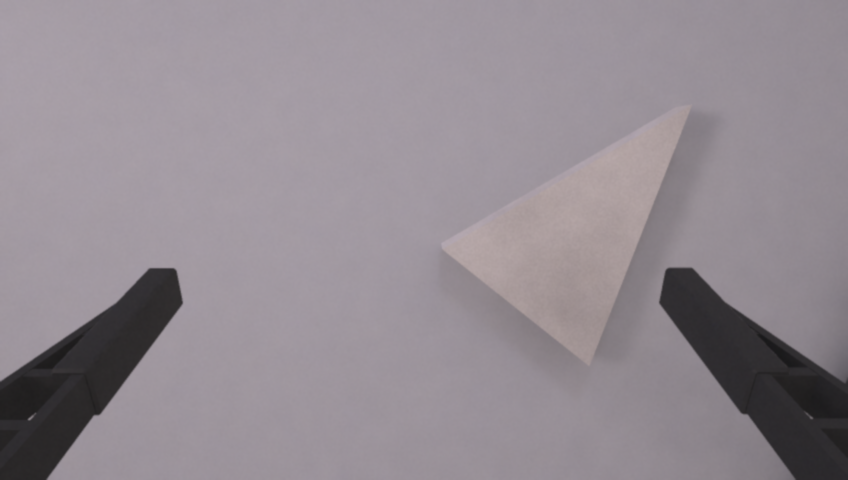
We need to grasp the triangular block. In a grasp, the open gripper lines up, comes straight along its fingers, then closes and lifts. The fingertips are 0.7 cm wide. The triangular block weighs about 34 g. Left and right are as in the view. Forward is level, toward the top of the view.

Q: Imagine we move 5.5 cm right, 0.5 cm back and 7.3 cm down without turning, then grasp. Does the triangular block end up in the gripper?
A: Yes

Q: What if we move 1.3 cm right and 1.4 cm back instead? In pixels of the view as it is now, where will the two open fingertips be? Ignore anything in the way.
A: [240, 343] and [712, 342]

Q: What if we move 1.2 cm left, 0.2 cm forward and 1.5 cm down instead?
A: [158, 266] and [592, 265]
